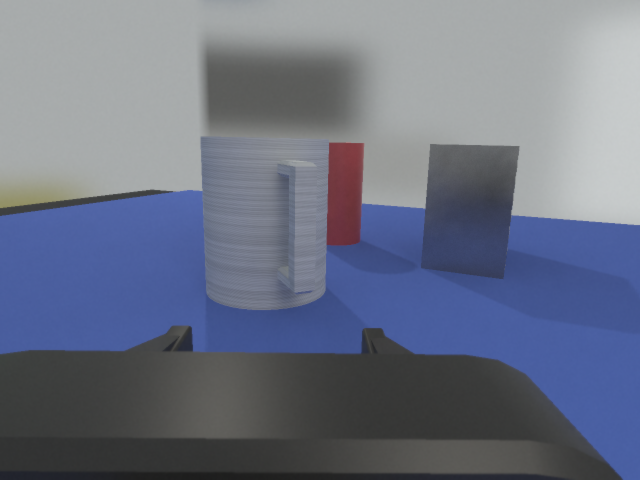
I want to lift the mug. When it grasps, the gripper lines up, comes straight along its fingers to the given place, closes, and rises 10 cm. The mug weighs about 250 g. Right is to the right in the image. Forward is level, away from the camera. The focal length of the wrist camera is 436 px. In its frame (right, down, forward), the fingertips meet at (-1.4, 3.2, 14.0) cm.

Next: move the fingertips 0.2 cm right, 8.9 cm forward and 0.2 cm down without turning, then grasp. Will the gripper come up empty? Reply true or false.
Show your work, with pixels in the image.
Open fingertips: (245, 268) and (349, 269)
Their height above the table: 3.5 cm
Way in: clear.
Between the pads: nothing. They close 0.4 cm short of it.
Answer: true
